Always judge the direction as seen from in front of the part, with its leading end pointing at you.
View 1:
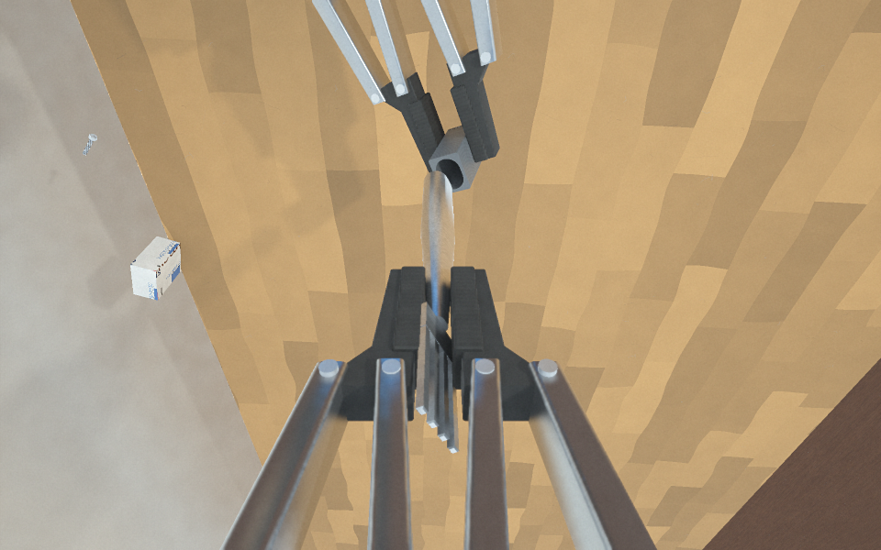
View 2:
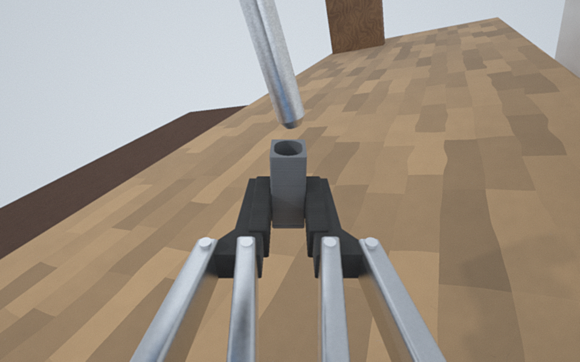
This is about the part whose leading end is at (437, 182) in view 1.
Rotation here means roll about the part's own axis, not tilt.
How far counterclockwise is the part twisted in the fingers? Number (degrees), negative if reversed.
-27

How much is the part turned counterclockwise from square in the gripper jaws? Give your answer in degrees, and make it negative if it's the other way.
-27
